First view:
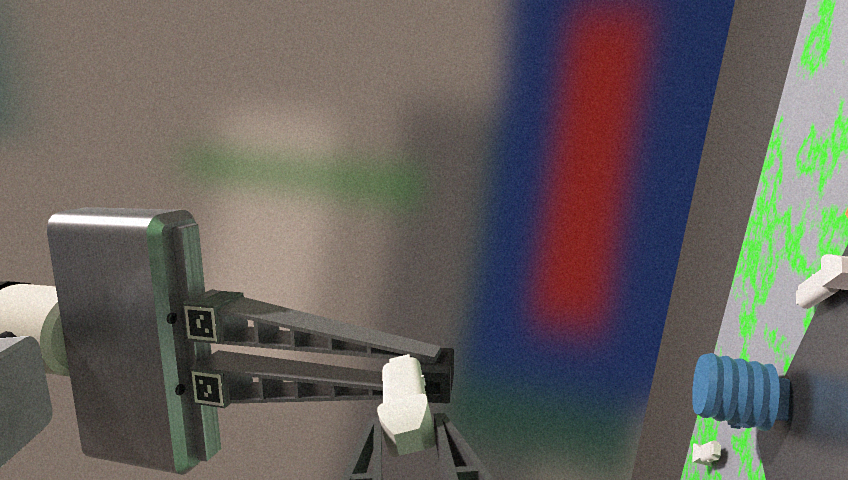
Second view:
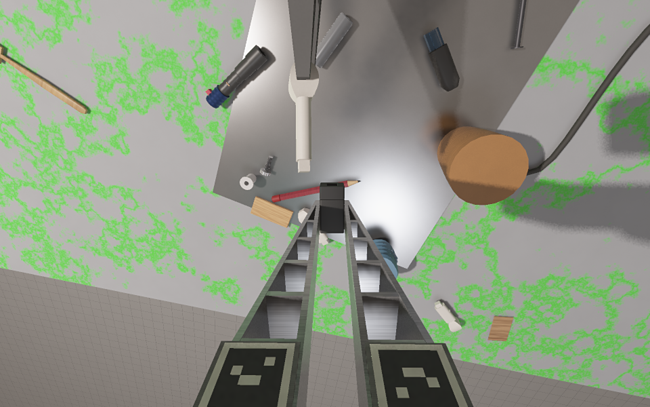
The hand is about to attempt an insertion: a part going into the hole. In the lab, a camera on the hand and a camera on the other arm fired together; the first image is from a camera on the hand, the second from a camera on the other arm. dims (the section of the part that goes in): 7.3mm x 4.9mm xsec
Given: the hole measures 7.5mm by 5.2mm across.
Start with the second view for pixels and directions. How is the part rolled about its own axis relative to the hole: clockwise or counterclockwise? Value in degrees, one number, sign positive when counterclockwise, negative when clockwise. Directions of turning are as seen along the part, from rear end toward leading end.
11
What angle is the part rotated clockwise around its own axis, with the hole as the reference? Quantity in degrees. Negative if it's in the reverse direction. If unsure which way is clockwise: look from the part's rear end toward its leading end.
-11
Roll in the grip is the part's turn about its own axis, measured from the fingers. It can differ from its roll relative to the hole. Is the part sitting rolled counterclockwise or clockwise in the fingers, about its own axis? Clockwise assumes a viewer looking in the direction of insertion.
Counterclockwise
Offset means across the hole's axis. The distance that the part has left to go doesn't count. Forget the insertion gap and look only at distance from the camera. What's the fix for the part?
Move it away from the camera.
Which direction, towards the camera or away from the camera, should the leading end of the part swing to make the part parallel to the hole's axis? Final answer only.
Away
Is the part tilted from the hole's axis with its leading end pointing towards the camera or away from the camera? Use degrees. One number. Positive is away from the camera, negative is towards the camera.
-12
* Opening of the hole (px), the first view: (430, 387)
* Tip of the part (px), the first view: (400, 362)
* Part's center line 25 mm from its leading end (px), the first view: (404, 395)
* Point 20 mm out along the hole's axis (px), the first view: (424, 415)
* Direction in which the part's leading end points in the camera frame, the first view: [-0.09, -0.19, 0.98]
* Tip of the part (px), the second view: (303, 171)
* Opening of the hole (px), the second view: (332, 184)
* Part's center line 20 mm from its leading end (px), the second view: (303, 129)
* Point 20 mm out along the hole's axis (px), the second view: (331, 144)
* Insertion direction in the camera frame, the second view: [0.01, 0.98, 0.22]
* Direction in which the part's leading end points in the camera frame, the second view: [0.01, 1.00, 0.01]
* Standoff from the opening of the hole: 7.6 mm
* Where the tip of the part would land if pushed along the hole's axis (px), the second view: (304, 187)
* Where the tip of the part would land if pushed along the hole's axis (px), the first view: (404, 353)
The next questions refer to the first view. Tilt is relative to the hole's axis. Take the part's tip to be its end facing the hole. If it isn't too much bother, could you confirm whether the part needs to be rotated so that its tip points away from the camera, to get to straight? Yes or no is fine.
No
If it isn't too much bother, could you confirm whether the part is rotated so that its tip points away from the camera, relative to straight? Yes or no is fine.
Yes
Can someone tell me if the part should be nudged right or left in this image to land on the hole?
It should be nudged right.
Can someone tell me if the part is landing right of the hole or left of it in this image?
It's landing left of it.
